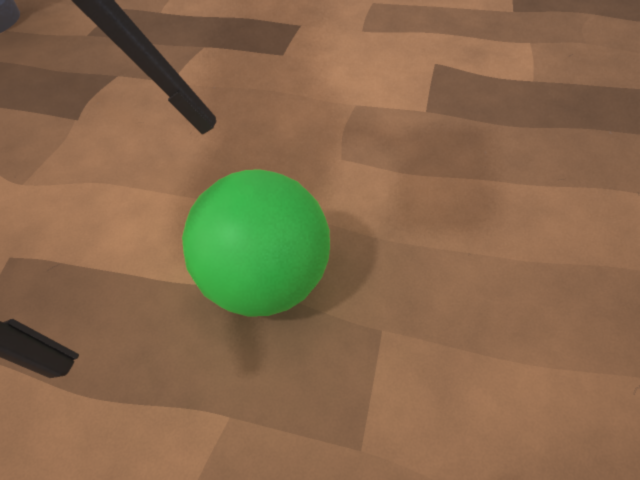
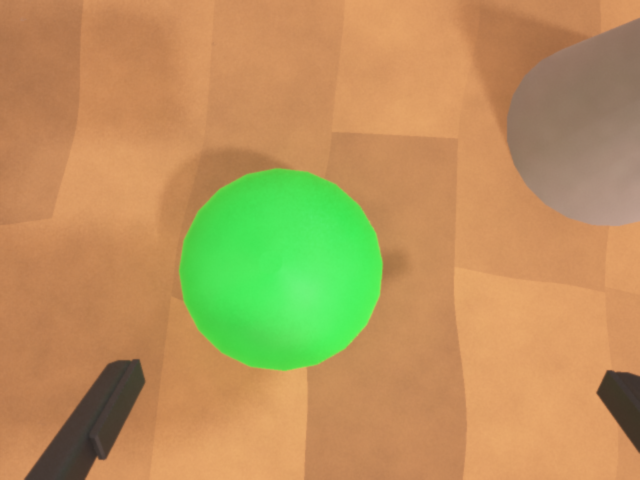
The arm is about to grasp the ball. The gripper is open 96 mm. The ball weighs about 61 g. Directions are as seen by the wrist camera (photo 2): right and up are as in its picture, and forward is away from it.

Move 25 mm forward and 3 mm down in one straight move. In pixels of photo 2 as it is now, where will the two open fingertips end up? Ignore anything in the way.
[183, 351] and [537, 359]

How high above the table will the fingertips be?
36 mm

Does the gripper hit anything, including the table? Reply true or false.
false

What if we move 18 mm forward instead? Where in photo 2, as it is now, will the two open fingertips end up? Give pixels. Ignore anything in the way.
[173, 347] and [552, 356]

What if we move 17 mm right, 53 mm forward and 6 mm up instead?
[259, 302] and [541, 308]

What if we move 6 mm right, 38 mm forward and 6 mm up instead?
[217, 310] and [532, 317]
